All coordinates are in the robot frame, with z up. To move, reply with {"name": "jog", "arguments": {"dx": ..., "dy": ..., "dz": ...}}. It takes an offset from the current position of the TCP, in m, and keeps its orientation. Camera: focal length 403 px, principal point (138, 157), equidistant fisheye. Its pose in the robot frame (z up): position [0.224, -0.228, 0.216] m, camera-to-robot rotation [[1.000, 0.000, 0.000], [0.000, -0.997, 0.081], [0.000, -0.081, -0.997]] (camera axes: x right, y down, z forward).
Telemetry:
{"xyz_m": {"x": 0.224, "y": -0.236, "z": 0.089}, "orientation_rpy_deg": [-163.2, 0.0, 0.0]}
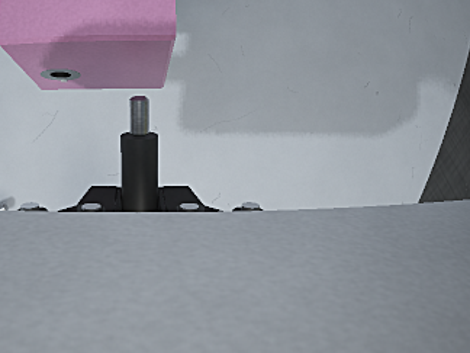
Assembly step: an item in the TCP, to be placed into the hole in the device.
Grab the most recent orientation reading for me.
[-163.2, 0.0, 0.0]
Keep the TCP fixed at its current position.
{"name": "jog", "arguments": {"dx": 0.000, "dy": 0.000, "dz": 0.000}}
